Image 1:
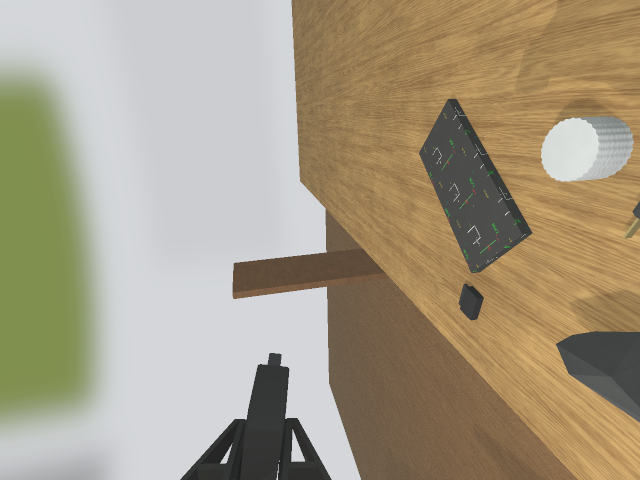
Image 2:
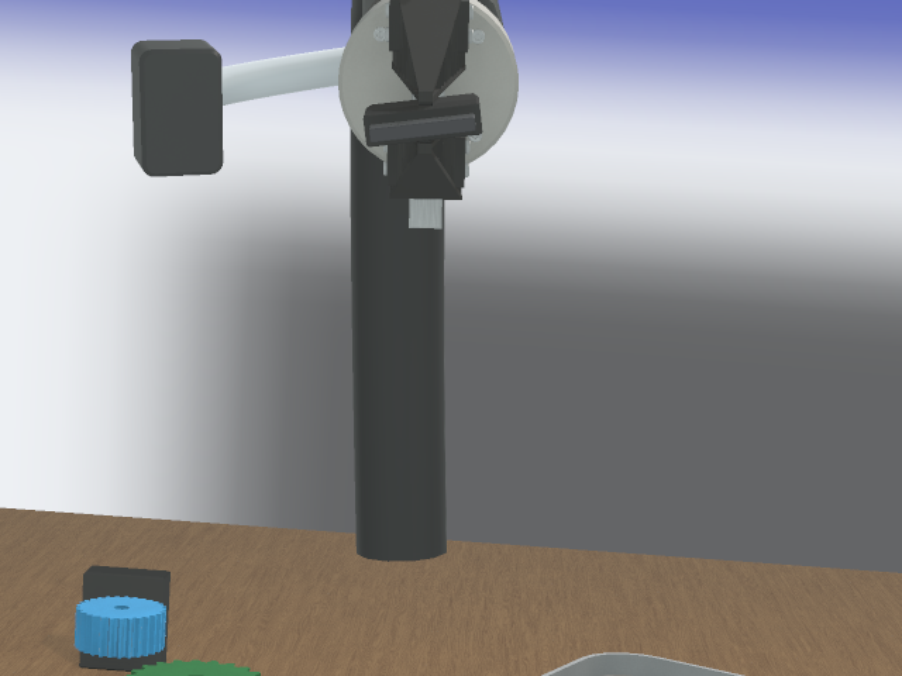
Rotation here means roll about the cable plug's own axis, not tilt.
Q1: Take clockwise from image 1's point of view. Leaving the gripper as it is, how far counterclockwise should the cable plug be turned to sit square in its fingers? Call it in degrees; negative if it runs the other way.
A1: 7.9

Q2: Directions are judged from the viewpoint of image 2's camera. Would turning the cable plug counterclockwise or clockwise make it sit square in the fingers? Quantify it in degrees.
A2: clockwise, 7.9°

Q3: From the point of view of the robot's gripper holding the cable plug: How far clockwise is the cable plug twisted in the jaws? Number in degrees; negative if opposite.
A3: 7.9

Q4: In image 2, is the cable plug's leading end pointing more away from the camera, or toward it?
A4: toward

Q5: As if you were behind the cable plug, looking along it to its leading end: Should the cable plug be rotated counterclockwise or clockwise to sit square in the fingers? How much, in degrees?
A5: counterclockwise, 7.9°
